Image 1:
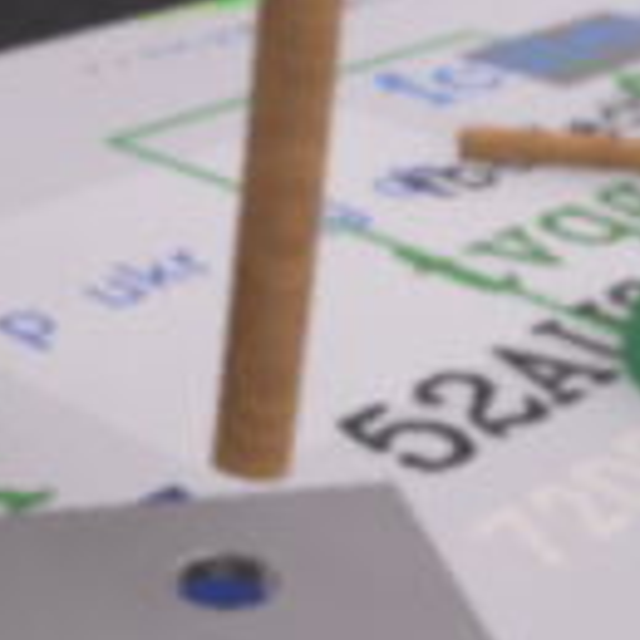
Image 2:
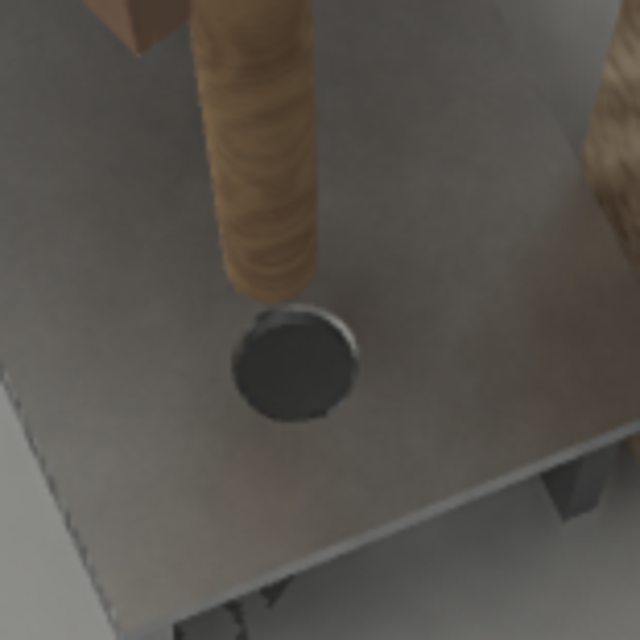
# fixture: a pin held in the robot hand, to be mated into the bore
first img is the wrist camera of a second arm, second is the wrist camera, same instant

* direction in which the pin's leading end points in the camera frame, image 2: [0.06, 0.03, 1.00]
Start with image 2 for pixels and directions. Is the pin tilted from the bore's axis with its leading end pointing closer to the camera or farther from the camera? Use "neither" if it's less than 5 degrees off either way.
farther
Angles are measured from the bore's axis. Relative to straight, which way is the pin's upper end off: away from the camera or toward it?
Its upper end is off toward the camera.
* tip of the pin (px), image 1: (250, 467)
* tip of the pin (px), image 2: (271, 256)
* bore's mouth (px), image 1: (224, 579)
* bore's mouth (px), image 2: (295, 363)
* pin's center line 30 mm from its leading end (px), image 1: (292, 85)
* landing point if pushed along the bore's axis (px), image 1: (242, 596)
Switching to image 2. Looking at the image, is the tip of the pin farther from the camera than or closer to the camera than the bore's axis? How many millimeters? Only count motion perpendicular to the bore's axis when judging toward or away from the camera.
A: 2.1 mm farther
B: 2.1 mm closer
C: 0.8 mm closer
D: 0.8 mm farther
A
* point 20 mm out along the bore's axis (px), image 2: (303, 228)
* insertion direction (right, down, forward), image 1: [0.04, 0.88, 0.47]
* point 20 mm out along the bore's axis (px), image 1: (235, 359)
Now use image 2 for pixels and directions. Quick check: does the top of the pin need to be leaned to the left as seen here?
No.
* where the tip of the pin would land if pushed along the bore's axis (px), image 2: (268, 334)
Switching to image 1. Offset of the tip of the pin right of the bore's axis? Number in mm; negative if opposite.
1.6
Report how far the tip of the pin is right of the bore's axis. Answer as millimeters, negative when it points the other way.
1.6
